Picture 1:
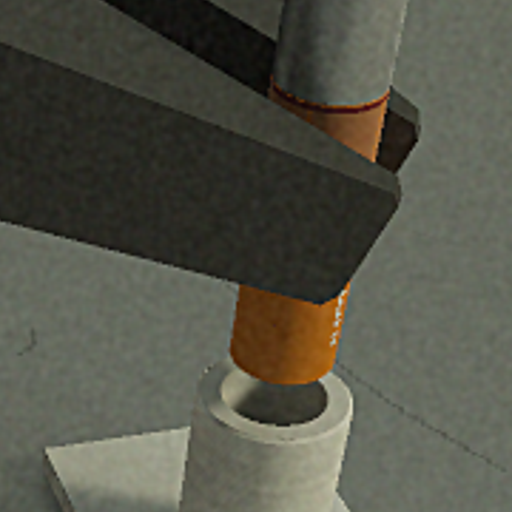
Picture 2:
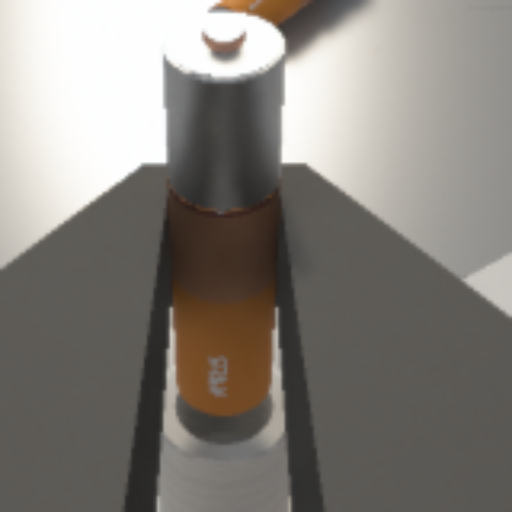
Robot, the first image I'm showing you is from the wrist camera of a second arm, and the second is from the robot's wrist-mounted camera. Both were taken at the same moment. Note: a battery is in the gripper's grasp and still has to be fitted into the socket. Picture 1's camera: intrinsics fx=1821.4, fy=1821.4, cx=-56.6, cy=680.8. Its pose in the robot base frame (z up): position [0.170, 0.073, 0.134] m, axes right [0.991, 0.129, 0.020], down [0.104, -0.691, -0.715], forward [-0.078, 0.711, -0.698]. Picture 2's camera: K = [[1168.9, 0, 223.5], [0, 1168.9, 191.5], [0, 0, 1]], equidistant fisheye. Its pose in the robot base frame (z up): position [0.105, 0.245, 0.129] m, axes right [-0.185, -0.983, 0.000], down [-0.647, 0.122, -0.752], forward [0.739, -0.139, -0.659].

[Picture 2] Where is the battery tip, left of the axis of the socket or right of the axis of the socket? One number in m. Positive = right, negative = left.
0.0000
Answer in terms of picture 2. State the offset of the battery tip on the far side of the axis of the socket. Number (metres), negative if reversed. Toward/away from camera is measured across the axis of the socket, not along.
0.0000
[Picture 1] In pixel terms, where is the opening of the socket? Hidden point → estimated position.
(274, 394)
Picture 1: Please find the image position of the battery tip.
(281, 357)
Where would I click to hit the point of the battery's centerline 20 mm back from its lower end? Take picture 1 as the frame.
(313, 177)
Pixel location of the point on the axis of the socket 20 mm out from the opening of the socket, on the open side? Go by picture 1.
(305, 219)
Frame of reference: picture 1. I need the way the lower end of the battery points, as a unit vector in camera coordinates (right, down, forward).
[-0.02, 0.72, 0.70]
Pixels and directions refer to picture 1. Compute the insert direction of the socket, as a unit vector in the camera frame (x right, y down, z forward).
[-0.02, 0.72, 0.70]
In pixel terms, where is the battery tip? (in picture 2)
(224, 380)
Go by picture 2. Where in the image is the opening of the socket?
(224, 405)
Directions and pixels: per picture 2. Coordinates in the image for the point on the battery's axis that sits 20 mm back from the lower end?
(224, 248)
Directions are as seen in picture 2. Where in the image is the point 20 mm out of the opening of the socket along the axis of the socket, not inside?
(224, 280)
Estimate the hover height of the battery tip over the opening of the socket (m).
0.0044
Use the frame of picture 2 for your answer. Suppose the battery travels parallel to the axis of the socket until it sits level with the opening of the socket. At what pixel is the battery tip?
(224, 405)
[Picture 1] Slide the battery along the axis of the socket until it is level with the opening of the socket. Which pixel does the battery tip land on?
(274, 394)
